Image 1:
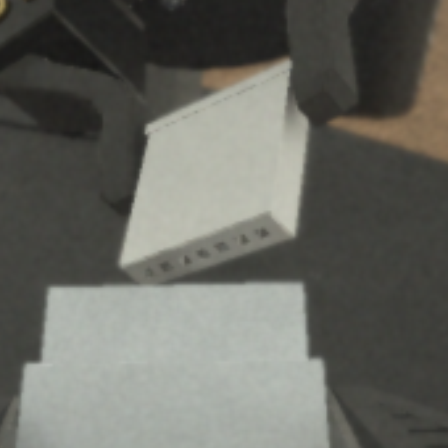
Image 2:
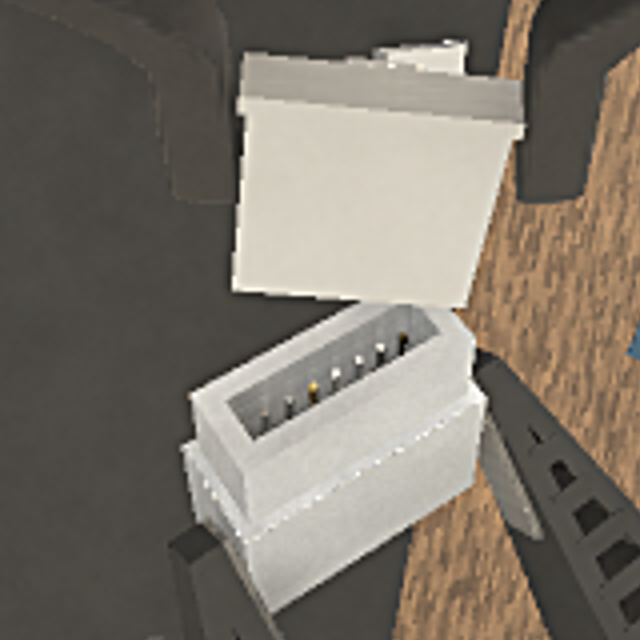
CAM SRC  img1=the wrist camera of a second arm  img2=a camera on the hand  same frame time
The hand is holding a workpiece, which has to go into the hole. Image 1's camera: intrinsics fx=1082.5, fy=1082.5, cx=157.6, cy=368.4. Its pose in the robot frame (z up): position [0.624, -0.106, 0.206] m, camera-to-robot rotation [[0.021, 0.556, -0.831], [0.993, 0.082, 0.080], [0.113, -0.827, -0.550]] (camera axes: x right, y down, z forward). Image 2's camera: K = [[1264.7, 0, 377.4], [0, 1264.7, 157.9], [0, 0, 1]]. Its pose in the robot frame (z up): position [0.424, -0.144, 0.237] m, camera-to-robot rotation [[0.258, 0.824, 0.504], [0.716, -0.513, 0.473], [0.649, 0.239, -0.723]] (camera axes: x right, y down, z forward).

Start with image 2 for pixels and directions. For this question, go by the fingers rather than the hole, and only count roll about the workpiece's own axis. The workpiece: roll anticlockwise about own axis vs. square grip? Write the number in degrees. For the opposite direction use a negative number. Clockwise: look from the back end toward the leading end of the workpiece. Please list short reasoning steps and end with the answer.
Across its leading end, its midline runs from (233, 271) to (462, 290)
Square in the fingers, that would run from (233, 271) to (462, 290)
So it's rolled about 0°
So: 0

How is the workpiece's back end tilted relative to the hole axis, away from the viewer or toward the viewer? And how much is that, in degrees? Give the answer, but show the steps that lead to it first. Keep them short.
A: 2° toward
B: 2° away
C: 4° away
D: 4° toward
Leading end at (349, 281)
20 mm back along its center line: (374, 142)
If it were straight, that would be at (349, 152)
The difference has a component of 11.3 px away from the viewer
At about 8.0 px/mm, that's 11.3 / 8.0 = 1.4 mm
Its back end leans asin(1.4 / 20) = 4° that way, so its leading end points toward the viewer
So: C

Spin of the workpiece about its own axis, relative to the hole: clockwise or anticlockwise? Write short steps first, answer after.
Across its leading end, its midline runs from (233, 271) to (462, 290)
Matched to the hole, that would run from (249, 324) to (440, 240)
So it's rolled about 34° clockwise
So: Clockwise

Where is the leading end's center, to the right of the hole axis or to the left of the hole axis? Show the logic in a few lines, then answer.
Leading end at (349, 281), hole at (335, 365)
Gap along the axis ≈ 10.9 mm
Pushed straight in, it lands at (349, 339)
Its miss has a component of 13.4 px to the right
Scale that way ≈ 9.12 px/mm
Offset = 13.4 / 9.12 = 1.5 mm
So: Right

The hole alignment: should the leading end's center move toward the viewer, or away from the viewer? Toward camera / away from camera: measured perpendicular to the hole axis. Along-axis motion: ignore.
Toward

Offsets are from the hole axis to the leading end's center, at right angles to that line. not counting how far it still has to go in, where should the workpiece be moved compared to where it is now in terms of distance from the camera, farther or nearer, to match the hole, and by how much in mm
nearer, 3.4 mm
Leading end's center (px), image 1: (203, 253)
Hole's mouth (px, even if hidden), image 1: (177, 313)
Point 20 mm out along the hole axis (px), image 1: (179, 190)
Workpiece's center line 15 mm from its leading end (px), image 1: (218, 167)
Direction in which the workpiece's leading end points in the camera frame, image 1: [-0.16, 0.83, -0.53]
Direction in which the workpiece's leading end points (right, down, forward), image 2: [-0.13, 0.71, 0.69]
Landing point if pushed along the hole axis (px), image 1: (203, 323)

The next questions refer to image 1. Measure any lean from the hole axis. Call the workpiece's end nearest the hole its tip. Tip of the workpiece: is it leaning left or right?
Left.

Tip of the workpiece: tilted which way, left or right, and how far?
8° to the left
